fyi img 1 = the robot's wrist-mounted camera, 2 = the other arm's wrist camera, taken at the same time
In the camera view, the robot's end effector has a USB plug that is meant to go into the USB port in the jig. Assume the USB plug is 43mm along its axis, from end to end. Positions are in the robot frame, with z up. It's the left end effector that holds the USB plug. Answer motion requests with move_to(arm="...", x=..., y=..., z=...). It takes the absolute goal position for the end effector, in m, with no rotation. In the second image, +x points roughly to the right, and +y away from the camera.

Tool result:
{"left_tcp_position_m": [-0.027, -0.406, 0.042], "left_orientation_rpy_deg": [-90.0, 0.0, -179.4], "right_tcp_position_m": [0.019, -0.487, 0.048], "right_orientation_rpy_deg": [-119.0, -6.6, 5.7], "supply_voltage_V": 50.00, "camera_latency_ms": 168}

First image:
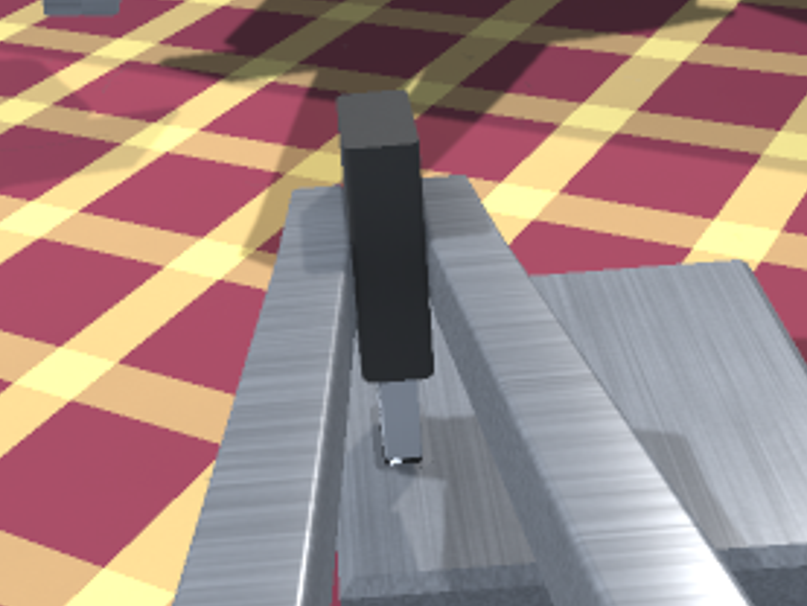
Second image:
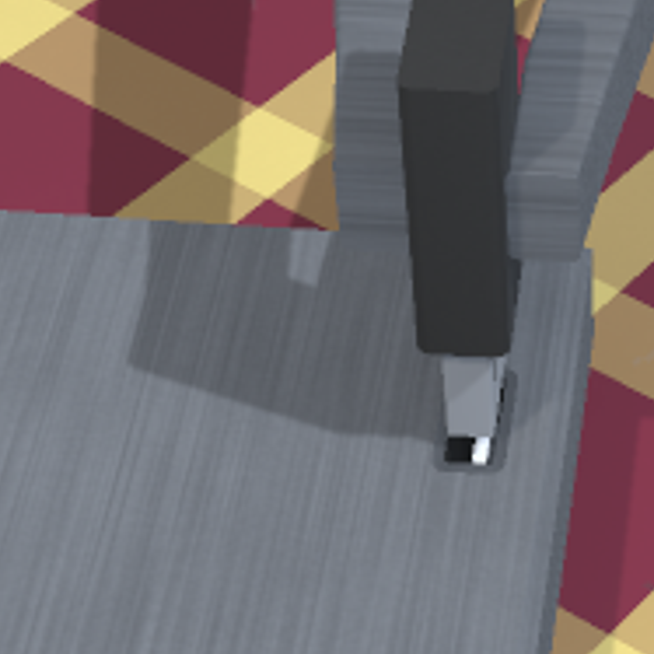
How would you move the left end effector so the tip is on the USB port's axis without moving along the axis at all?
move_to(arm="left", x=-0.027, y=-0.408, z=0.042)
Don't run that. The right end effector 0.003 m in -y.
move_to(arm="right", x=0.019, y=-0.490, z=0.048)
